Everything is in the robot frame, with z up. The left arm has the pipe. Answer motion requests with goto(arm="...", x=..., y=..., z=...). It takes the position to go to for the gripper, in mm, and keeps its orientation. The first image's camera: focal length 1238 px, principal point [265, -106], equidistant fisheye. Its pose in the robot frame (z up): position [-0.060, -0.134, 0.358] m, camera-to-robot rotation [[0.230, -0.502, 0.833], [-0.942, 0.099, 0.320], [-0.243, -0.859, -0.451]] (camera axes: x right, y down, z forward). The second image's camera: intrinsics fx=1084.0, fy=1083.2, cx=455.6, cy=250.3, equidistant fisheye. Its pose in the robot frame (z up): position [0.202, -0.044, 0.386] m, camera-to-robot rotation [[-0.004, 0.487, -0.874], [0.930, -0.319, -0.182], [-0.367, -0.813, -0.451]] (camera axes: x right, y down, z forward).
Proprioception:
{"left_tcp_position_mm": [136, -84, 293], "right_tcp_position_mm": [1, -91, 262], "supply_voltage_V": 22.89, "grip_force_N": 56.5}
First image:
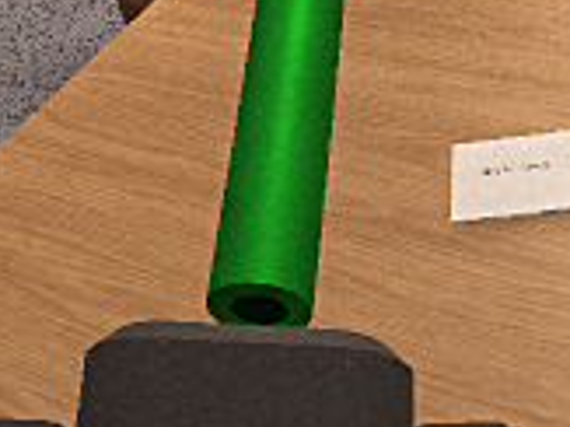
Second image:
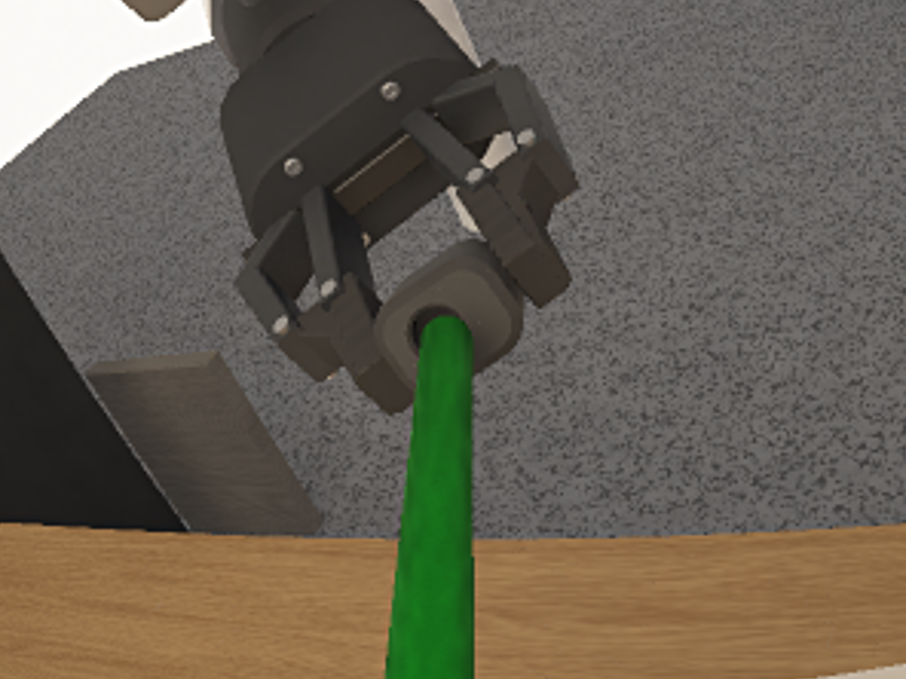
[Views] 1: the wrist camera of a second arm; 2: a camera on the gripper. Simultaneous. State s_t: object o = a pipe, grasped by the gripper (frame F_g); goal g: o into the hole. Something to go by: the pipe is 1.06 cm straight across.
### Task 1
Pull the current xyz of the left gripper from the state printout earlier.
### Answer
[136, -84, 293]
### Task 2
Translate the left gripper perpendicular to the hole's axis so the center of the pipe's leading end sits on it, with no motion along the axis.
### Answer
goto(arm="left", x=136, y=-86, z=294)
